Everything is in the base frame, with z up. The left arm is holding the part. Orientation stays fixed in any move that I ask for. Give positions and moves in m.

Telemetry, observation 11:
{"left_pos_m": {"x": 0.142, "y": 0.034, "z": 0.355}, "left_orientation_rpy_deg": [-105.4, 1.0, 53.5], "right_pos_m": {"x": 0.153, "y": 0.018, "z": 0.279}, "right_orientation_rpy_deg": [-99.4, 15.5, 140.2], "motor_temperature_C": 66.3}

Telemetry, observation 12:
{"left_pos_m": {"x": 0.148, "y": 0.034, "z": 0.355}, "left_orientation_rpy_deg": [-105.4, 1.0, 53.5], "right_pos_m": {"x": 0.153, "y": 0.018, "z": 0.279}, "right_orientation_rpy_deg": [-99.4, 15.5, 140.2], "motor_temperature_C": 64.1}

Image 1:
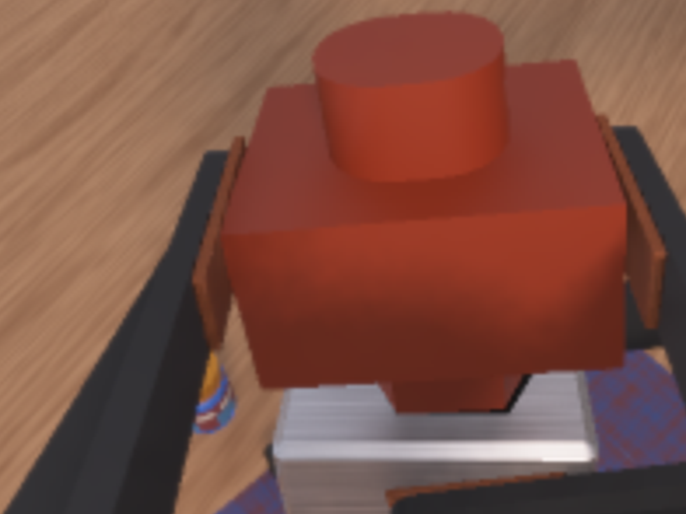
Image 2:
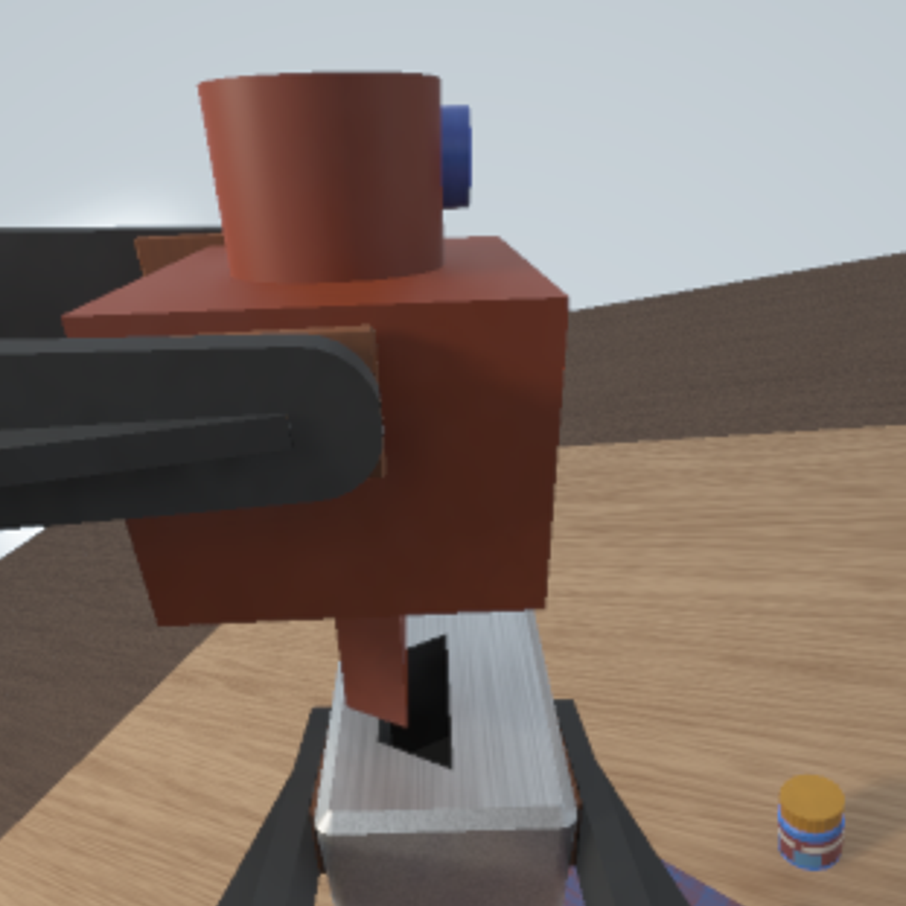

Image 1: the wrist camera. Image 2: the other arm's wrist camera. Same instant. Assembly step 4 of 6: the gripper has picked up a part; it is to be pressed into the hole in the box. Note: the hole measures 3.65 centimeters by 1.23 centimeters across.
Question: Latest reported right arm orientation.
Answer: [-99.4, 15.5, 140.2]
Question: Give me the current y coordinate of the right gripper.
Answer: 0.018 m
